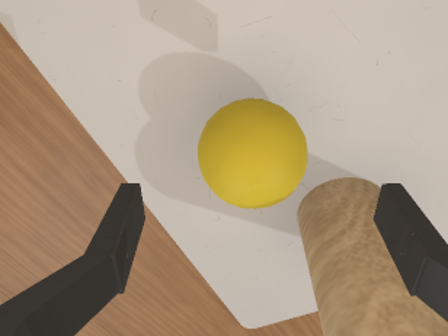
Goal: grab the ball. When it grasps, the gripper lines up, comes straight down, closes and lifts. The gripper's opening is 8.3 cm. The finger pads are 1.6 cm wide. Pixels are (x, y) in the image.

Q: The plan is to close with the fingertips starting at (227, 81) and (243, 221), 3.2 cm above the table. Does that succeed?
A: Yes.
